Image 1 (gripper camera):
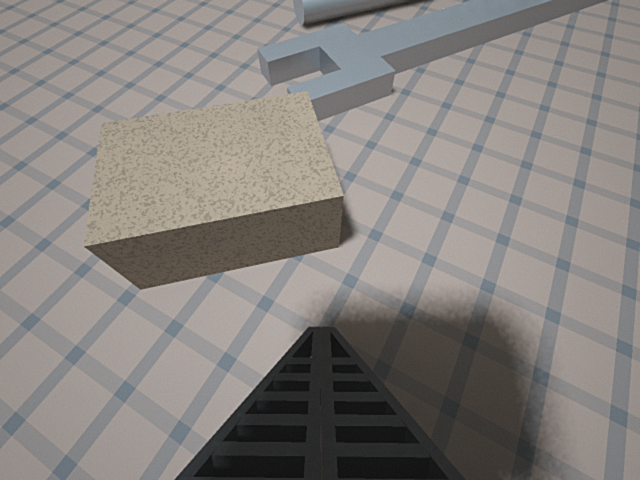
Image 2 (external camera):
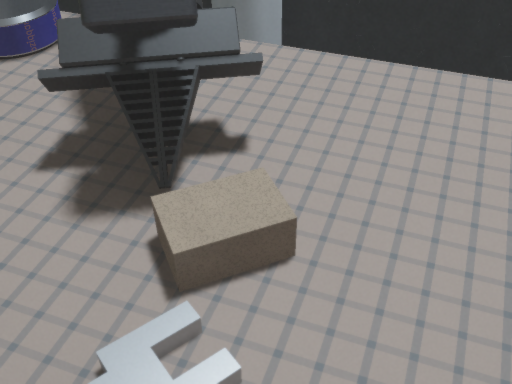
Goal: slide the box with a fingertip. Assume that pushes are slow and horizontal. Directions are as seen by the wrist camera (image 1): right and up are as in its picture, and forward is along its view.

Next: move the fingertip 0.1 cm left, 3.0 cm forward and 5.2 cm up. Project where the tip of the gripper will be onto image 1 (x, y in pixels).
(317, 167)

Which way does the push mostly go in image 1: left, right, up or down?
up

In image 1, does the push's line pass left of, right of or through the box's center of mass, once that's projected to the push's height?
Right of it

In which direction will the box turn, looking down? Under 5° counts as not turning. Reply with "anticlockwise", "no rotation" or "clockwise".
anticlockwise

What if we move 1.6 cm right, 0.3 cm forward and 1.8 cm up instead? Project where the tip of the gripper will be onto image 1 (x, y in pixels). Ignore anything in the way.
(377, 269)
